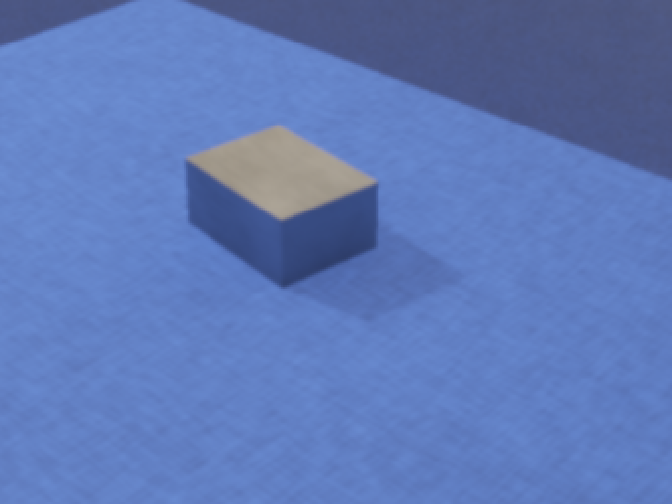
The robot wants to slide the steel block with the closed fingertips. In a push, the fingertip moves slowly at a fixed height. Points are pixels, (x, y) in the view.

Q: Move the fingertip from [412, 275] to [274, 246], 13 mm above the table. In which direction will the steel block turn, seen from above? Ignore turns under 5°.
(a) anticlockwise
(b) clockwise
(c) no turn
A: b
